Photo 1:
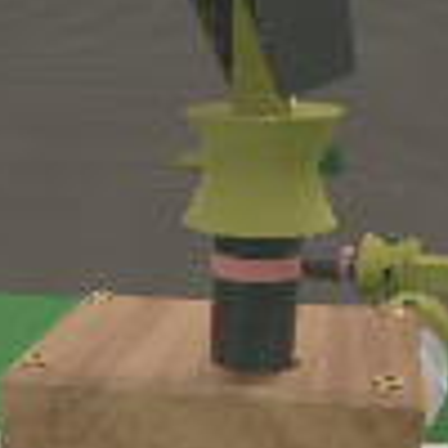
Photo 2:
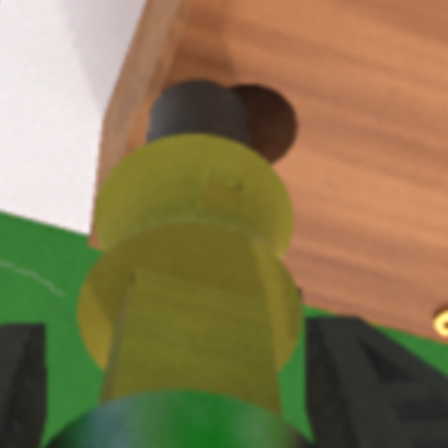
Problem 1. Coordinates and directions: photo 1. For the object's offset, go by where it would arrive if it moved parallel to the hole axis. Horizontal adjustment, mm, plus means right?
1.0 mm
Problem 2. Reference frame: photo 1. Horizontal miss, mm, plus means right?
-1.0 mm
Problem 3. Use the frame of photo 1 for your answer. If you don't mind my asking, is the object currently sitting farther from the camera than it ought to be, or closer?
closer
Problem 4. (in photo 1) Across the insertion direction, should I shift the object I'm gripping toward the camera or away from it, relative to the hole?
I should shift it away from the camera.
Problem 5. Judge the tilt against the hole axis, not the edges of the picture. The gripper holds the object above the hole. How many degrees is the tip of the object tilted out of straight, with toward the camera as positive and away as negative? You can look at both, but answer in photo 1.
-2°
